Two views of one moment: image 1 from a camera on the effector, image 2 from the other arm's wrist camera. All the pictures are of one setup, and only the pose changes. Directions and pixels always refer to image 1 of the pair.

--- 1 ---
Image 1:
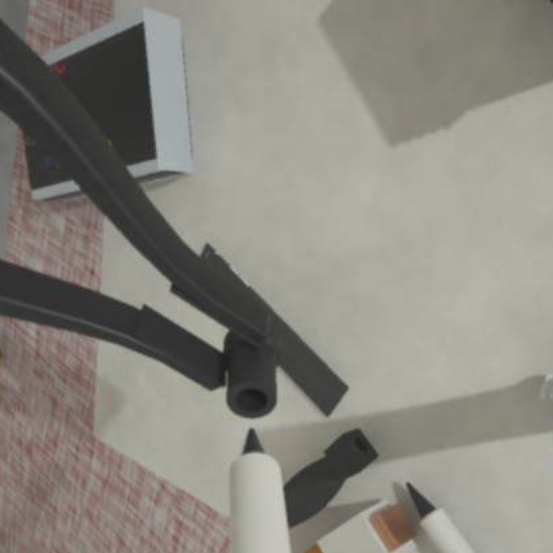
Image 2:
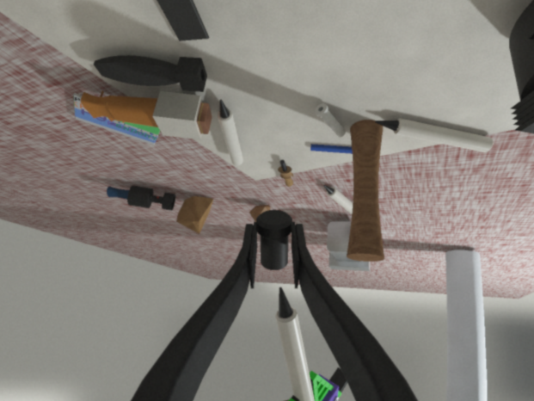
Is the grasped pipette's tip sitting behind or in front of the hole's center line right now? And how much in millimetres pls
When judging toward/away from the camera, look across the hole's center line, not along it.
In front, 3.6 mm
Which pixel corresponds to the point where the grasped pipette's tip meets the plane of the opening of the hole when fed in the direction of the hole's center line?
(252, 389)

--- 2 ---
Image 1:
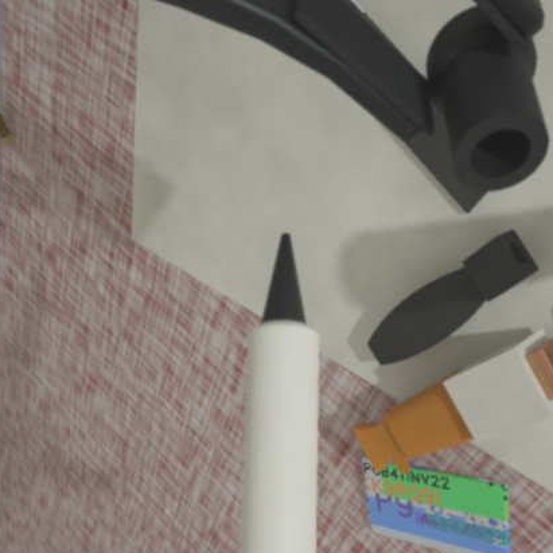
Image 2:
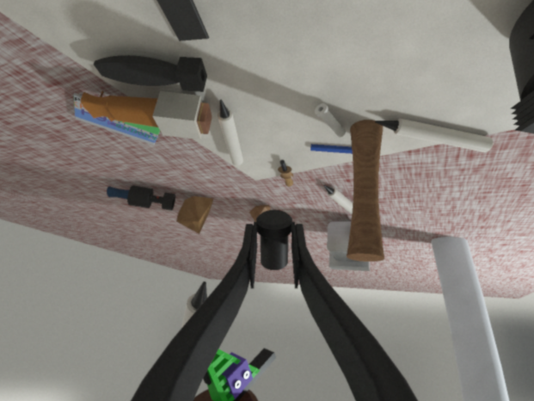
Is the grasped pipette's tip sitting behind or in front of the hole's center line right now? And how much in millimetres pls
Behind, 7.8 mm
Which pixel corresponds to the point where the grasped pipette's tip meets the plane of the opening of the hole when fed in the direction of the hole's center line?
(285, 233)

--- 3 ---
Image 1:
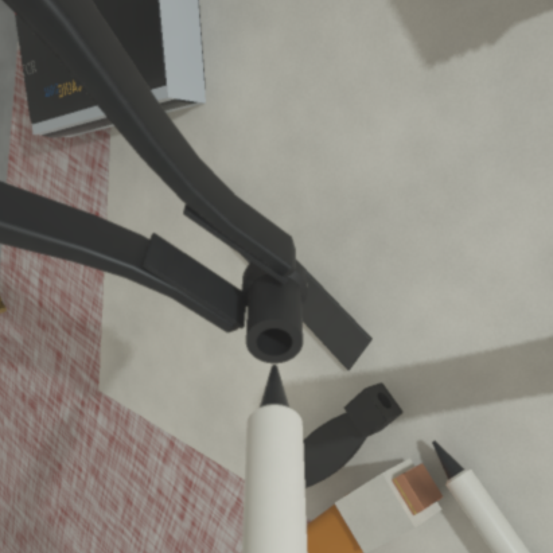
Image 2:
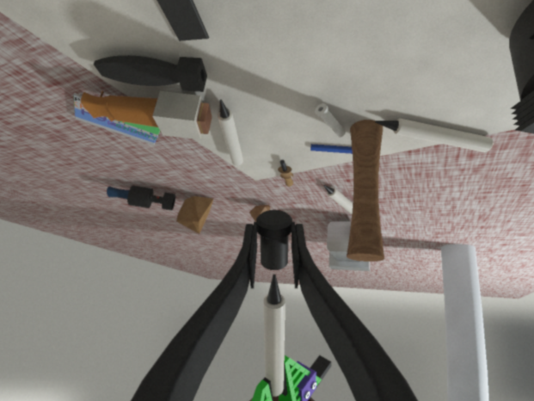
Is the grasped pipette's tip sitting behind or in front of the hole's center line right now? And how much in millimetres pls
0.0 mm
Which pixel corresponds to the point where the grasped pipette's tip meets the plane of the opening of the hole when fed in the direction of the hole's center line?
(274, 342)
